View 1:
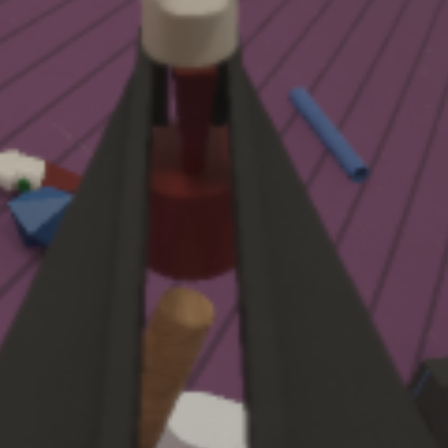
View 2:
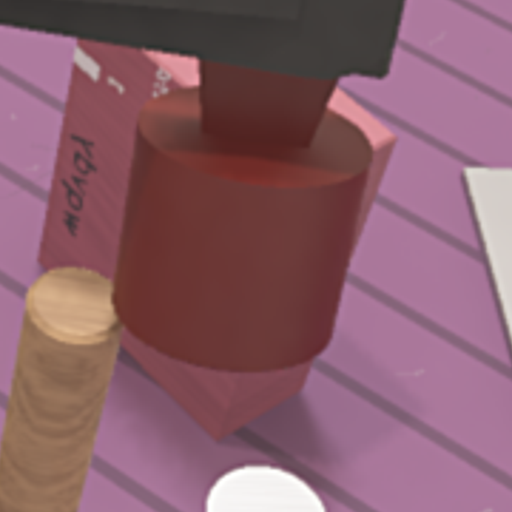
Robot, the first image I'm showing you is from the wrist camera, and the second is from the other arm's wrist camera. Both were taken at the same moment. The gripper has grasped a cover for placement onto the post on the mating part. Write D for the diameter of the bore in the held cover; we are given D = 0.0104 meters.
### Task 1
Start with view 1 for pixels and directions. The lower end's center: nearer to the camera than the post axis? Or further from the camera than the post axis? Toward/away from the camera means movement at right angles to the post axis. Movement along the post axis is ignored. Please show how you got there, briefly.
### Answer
View 1: lower end at (191, 241), post at (188, 304)
View 2: lower end at (221, 313), post at (77, 301)
Let g be the gap along the axis, d the offset away from view 1's camera, and s the offset to the right in view 1
s ≈ -3.5 mm
In view 1 it looks 10.5 mm out along the axis: 0.78 g + 0.62 d + 0.01 s = 10.5
In view 2 it looks 13.2 mm across the axis (right is positive): 0.95 d - 0.32 s = 13.2
Solving: g = 3.4 mm, d = 12.7 mm
So: Further
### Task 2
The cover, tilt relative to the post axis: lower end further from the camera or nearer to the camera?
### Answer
Further
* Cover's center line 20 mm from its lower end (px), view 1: (190, 149)
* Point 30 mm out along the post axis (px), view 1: (248, 157)
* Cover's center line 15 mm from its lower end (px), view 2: (248, 168)
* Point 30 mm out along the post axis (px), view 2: (128, 60)
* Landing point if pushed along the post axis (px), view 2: (214, 336)
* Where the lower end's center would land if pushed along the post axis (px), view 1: (186, 255)
